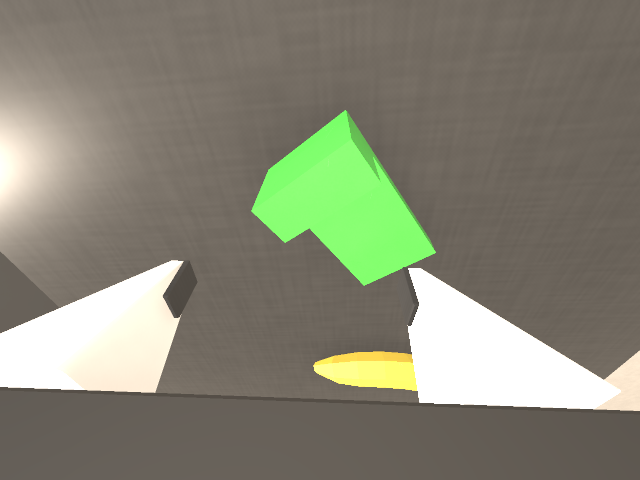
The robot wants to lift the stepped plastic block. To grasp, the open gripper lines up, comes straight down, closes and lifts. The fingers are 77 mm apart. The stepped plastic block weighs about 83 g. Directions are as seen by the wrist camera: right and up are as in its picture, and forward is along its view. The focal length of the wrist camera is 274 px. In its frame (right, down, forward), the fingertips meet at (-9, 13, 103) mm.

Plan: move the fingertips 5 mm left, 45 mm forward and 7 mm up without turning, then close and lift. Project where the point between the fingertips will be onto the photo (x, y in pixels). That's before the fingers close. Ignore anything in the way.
(294, 251)

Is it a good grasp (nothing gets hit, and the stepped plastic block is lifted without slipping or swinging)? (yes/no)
no
